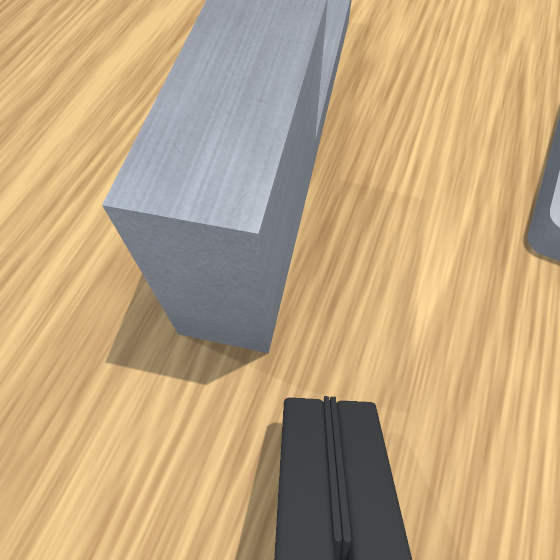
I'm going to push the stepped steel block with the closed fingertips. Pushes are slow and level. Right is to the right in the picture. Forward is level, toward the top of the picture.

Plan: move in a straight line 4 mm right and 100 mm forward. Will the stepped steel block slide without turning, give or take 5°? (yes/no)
yes

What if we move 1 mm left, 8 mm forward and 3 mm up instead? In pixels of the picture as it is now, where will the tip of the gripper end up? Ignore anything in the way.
(322, 399)

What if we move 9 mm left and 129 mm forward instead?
(285, 82)

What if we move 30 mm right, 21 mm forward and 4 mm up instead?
(439, 347)

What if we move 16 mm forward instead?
(323, 370)
